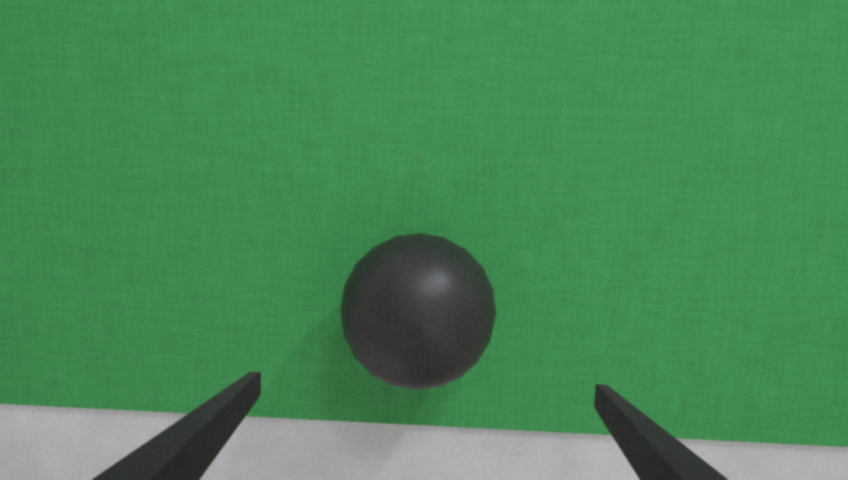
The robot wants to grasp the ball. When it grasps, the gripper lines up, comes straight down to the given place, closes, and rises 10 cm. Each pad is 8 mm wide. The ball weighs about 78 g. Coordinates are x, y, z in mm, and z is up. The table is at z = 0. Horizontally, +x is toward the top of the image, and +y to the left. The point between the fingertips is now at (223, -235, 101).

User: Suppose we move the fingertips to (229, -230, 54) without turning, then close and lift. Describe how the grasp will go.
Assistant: It slips out of the fingers as they lift.

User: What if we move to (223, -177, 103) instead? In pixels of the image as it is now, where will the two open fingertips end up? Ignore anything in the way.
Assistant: (49, 384) and (383, 396)
